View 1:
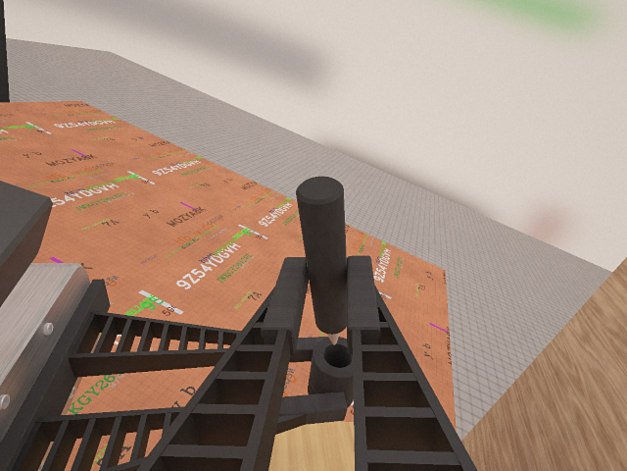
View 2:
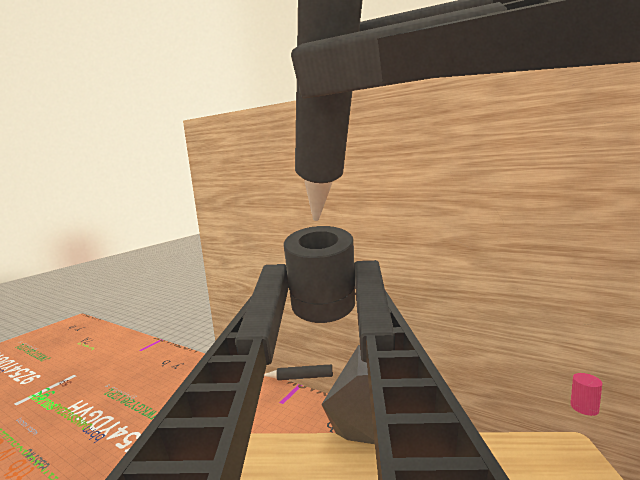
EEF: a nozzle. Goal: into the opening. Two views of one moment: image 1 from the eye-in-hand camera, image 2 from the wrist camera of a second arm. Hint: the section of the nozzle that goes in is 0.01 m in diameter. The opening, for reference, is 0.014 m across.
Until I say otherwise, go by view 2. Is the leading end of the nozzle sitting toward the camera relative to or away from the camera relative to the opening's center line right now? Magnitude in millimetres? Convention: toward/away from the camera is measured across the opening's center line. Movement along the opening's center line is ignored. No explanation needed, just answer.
3 mm toward
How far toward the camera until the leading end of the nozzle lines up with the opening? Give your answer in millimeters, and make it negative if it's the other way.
-3
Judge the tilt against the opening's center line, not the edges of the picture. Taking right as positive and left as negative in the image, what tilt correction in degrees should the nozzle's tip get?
7°
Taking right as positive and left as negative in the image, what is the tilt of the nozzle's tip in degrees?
-7°
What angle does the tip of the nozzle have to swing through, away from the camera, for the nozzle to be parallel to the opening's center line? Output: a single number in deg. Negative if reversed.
-13
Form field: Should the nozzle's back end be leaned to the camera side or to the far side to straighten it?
The back end should be leaned 13° to the far side.
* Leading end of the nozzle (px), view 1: [334, 342]
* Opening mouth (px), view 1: [338, 355]
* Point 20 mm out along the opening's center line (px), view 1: [344, 325]
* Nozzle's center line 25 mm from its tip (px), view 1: [331, 310]
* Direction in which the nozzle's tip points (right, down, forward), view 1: [0.08, 0.75, 0.66]
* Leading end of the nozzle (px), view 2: [315, 219]
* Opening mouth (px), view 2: [318, 239]
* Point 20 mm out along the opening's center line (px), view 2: [313, 184]
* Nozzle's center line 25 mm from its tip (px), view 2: [320, 148]
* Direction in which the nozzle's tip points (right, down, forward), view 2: [-0.07, 0.78, 0.63]
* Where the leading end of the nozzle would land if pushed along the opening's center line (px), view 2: [317, 243]
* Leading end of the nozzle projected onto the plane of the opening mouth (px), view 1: [331, 355]
